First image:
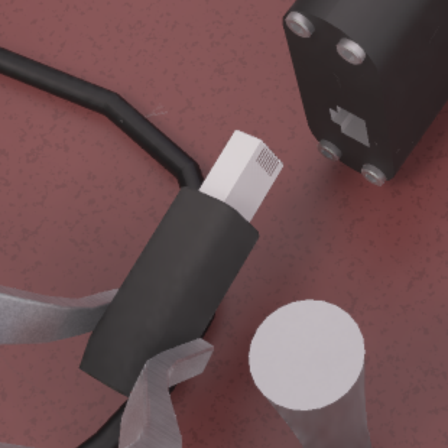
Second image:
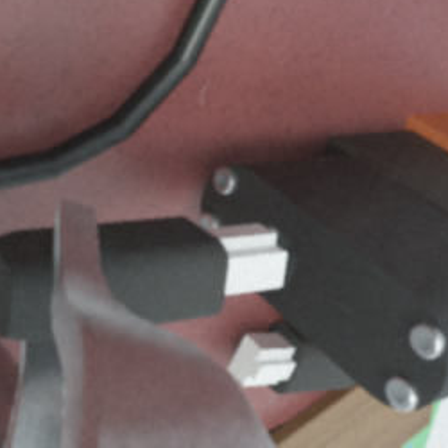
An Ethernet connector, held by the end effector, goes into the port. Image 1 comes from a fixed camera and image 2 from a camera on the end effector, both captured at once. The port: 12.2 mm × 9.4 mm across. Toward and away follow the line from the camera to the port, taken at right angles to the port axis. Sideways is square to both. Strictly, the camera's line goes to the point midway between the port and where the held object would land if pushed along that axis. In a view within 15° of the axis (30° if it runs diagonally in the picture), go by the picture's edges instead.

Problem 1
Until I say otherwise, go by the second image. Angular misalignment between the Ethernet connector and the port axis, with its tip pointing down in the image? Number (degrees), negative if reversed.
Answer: 3
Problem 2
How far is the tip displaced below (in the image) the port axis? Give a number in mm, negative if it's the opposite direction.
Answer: -0.4
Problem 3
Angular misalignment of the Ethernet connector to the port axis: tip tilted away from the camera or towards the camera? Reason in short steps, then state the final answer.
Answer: If it were straight, the Ethernet connector would be seen about 43° from end-on
It's seen about 50° from end-on
Its rear end leans 50 - 43 = 7° away from the camera, so its tip points towards the camera
Answer: towards
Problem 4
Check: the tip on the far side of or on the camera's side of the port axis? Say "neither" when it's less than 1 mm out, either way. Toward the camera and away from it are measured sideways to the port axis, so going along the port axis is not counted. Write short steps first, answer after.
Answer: The second image: tip at (264, 256), port at (272, 257)
The first image: tip at (260, 147), port at (353, 126)
Let g be the gap along the axis, d the offset away from the second image's camera, and s the offset downward in the second image
s ≈ -0.4 mm
In the second image it looks 1.4 mm out along the axis: 0.67 g + 0.74 d = 1.4
In the first image it looks -12.8 mm across the axis (right is positive): 0.9 d + 0.45 s = -12.8
Solving: g = 17.6 mm, d = -14.0 mm
Answer: camera's side
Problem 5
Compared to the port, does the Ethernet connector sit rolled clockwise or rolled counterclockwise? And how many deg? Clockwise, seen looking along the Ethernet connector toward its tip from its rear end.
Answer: counterclockwise, 13 deg
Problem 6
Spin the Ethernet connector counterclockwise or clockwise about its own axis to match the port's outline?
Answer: clockwise
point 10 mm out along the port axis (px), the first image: (326, 162)
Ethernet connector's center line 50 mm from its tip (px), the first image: (129, 364)
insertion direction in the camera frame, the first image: [0.51, -0.75, 0.41]
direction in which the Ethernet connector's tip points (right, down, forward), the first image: [0.46, -0.83, 0.31]
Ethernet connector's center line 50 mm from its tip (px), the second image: (23, 284)
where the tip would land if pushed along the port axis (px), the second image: (324, 245)
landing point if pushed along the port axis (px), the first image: (309, 82)
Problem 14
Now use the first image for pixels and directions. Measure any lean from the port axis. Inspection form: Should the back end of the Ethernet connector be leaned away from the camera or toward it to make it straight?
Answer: The back end should be leaned 6° toward the camera.
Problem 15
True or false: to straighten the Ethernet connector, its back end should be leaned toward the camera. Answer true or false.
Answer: true
